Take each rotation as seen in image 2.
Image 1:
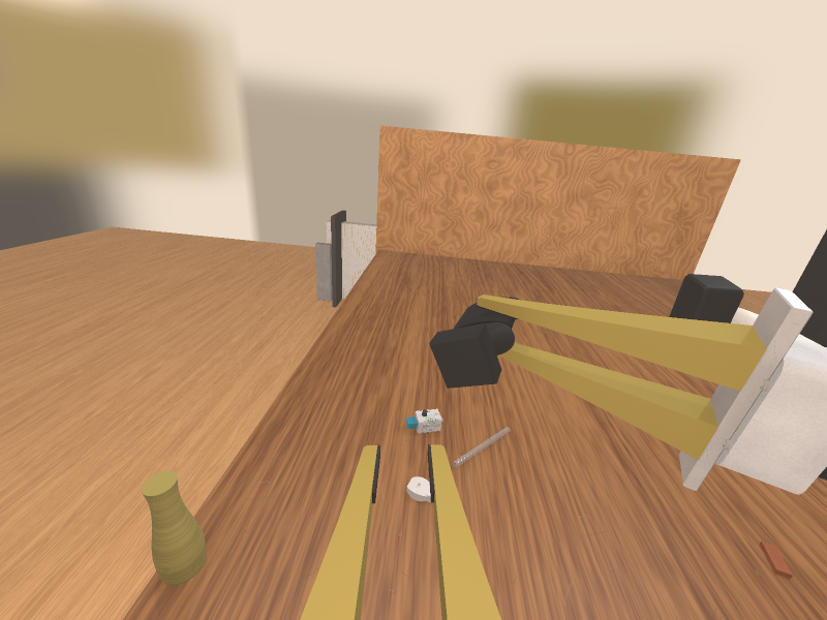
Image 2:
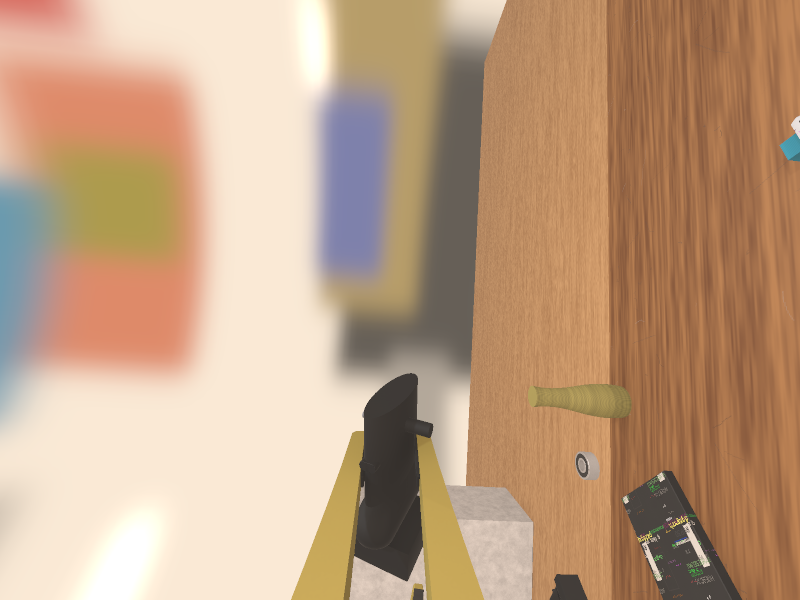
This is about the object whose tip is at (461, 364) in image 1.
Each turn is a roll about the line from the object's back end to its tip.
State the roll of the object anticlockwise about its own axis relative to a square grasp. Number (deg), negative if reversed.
-26.5
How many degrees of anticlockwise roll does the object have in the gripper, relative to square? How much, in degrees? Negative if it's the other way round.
-26.5
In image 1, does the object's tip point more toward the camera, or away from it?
toward
